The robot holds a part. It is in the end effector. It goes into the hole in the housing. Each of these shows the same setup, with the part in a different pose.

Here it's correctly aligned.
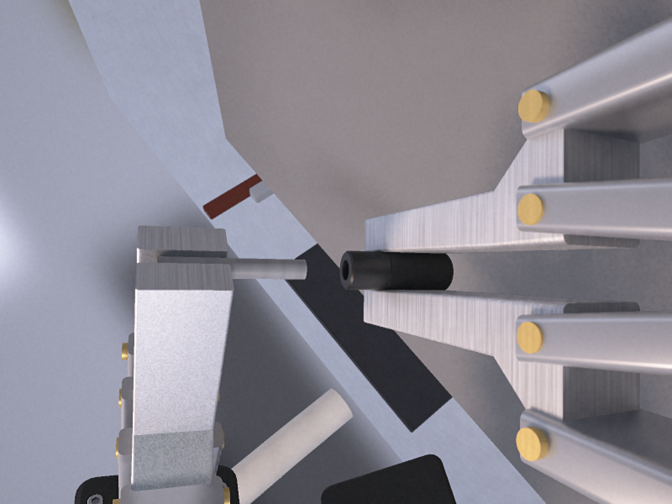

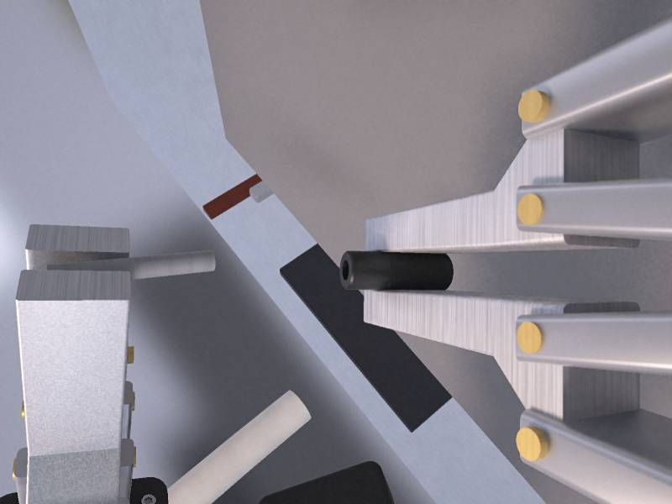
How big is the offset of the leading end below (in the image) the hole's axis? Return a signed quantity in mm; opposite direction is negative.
-1.5
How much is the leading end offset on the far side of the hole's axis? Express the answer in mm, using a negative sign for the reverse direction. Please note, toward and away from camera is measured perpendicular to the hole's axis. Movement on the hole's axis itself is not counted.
0.8
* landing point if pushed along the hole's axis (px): (344, 263)
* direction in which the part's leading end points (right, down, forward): [0.88, -0.09, 0.47]

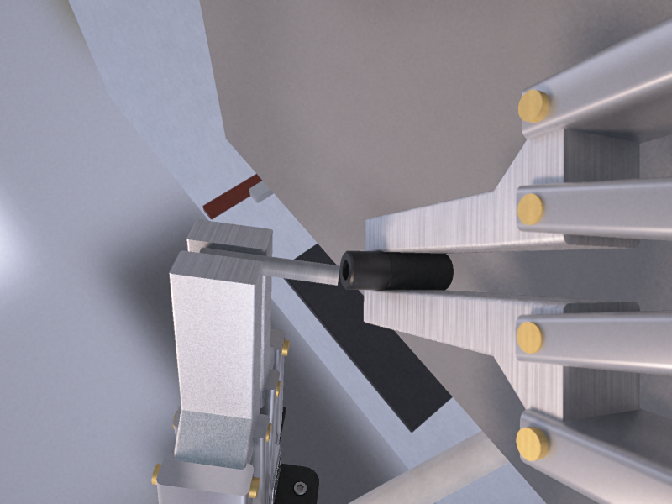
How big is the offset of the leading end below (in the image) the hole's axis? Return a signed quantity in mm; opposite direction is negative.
1.2
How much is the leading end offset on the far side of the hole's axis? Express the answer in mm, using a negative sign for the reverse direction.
-1.1
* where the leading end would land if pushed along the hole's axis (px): (347, 275)
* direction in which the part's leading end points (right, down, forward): [0.99, 0.13, -0.01]

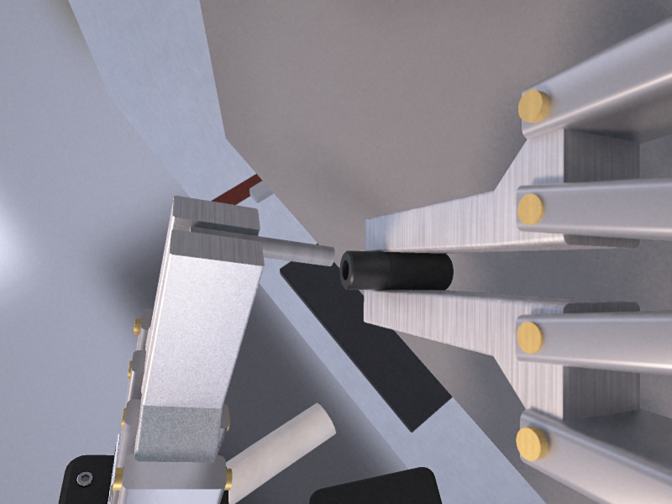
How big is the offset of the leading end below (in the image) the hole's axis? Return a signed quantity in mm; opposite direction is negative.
-2.8
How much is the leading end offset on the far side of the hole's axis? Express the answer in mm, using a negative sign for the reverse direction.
-0.7
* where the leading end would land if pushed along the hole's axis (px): (346, 257)
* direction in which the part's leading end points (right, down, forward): [0.93, 0.13, 0.33]

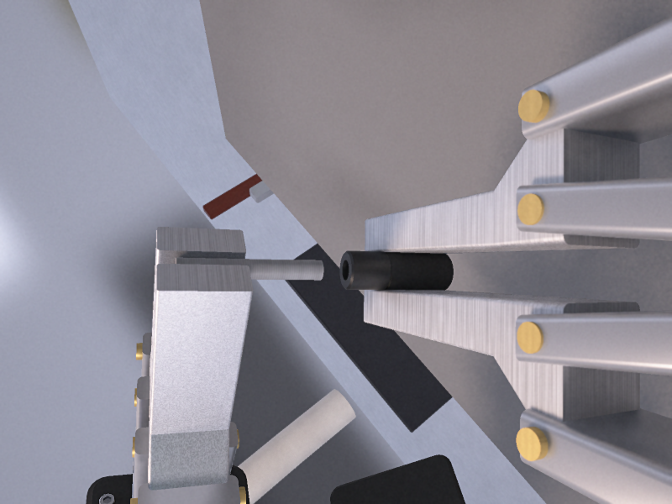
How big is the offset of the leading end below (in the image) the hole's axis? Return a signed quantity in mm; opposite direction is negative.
0.1
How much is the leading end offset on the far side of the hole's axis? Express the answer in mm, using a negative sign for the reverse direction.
-0.1
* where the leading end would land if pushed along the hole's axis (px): (345, 270)
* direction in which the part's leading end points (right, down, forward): [0.94, 0.02, 0.33]

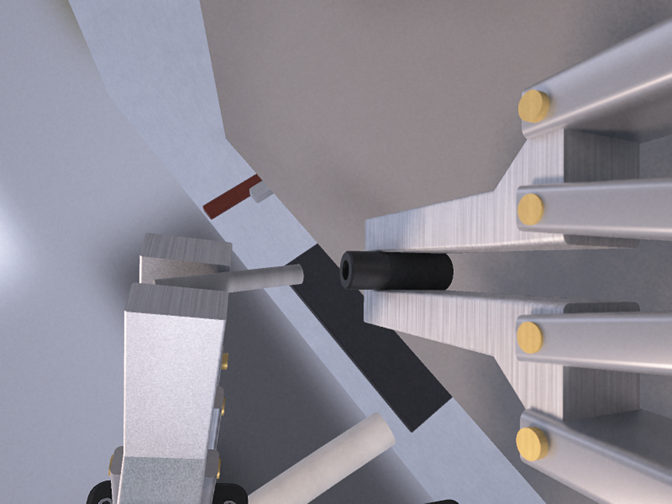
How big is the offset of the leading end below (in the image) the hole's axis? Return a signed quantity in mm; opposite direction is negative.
1.0
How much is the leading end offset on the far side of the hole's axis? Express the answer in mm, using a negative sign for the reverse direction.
1.0
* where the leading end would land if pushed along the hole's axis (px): (343, 274)
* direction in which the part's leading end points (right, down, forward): [0.88, -0.08, 0.46]

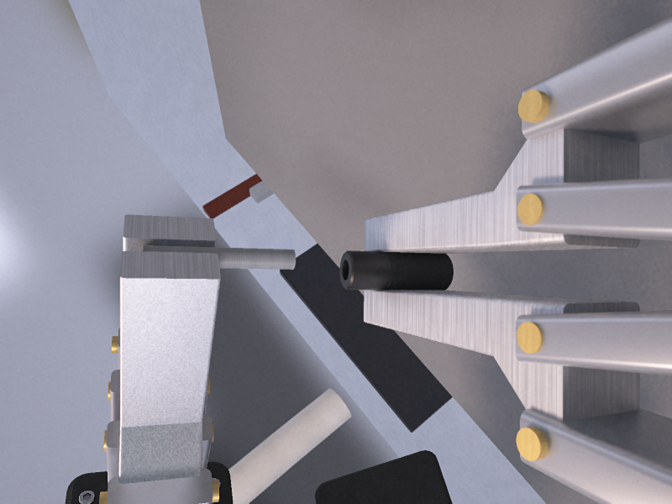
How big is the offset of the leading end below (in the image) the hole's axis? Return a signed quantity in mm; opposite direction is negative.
-2.0
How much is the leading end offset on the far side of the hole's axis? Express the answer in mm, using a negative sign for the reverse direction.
-0.4
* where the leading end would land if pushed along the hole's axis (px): (346, 260)
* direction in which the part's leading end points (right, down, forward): [0.95, 0.03, 0.33]

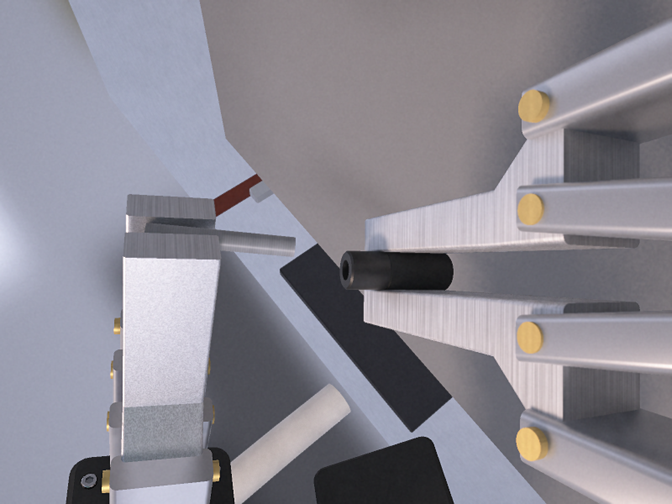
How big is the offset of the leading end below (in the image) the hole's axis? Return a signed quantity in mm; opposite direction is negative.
-4.6
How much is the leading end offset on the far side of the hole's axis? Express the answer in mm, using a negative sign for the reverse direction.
-0.4
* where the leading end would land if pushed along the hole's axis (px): (346, 248)
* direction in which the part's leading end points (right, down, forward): [0.98, 0.09, 0.20]
